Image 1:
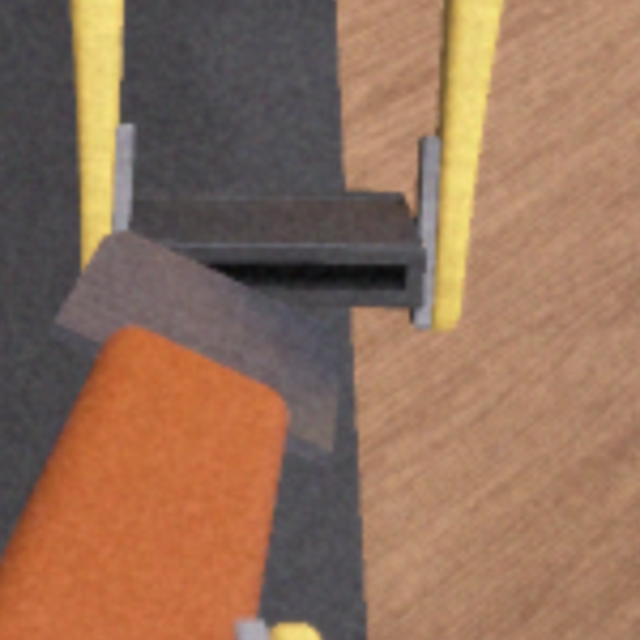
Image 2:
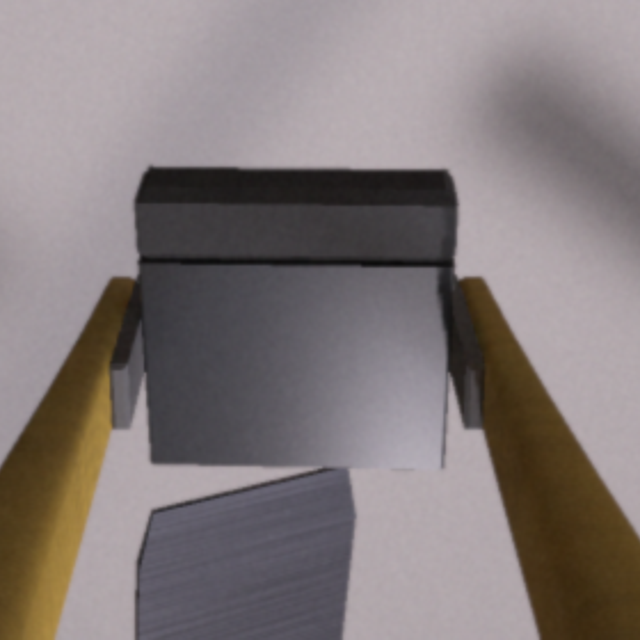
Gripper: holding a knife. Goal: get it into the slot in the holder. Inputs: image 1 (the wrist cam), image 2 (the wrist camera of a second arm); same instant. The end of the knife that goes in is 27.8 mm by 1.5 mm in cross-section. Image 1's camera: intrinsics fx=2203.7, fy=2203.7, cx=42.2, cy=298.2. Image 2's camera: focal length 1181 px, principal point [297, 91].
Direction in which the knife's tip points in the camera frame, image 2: [0.06, -0.91, -0.41]
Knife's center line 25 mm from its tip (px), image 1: [206, 341]
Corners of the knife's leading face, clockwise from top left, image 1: [127, 230], [326, 323], [323, 329], [125, 236]
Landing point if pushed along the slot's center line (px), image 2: [252, 451]
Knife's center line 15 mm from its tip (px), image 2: [246, 581]
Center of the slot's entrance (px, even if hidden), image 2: [297, 448]
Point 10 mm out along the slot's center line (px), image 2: [297, 516]
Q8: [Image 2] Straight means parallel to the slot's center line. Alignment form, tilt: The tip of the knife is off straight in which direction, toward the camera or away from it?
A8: The tip is off straight by 2° toward the camera.
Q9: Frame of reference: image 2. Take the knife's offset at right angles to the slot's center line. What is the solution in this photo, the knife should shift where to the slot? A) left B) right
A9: B
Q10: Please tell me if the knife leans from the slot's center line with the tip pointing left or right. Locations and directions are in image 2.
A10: Right
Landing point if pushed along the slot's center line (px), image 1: [225, 269]
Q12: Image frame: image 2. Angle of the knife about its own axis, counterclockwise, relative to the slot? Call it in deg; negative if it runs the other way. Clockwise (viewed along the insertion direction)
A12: -24
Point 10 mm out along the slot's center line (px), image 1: [274, 296]
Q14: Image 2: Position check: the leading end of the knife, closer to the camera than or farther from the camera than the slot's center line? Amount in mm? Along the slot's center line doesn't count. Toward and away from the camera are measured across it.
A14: 0 mm
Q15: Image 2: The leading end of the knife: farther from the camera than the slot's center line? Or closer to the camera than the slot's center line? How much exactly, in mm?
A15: 0 mm
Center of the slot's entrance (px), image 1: [273, 275]
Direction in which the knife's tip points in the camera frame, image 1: [0.16, -0.25, 0.96]
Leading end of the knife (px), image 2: [252, 487]
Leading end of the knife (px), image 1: [225, 279]
